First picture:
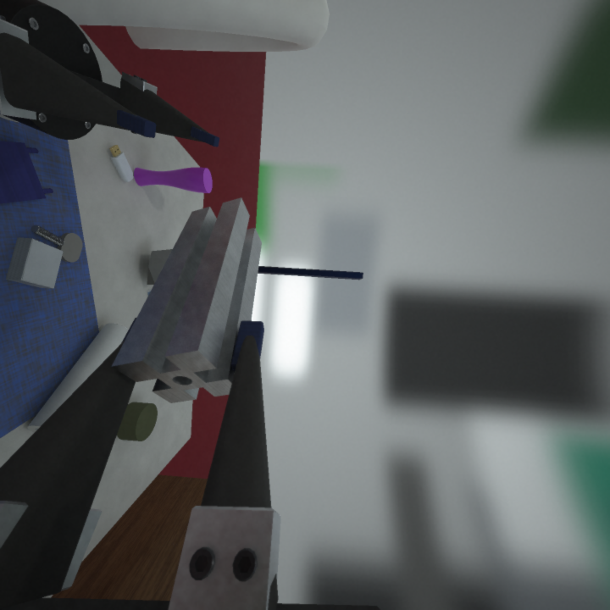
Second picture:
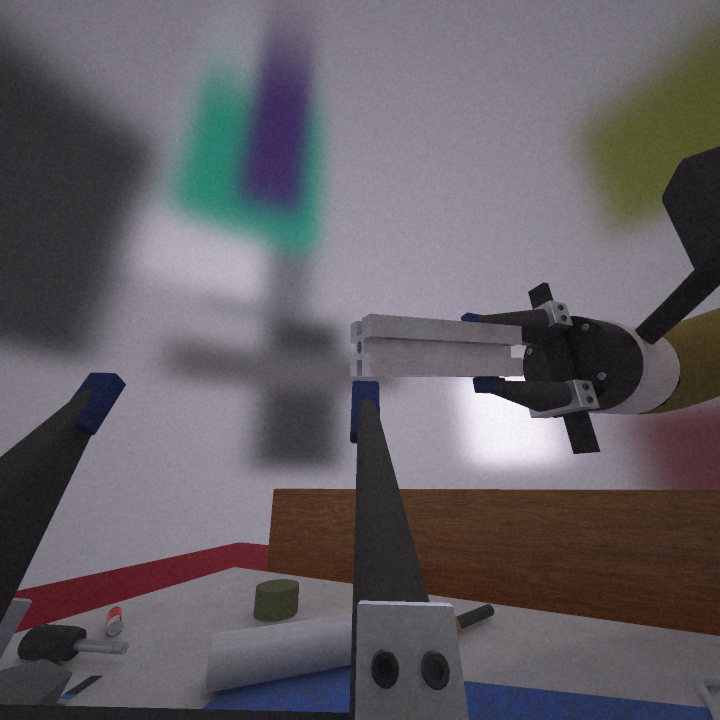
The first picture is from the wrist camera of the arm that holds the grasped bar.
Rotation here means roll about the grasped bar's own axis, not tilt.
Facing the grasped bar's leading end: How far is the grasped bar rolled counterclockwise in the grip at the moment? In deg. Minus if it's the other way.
-16

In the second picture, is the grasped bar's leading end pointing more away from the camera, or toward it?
Toward

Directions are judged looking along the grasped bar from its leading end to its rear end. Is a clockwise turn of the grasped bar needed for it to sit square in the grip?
No
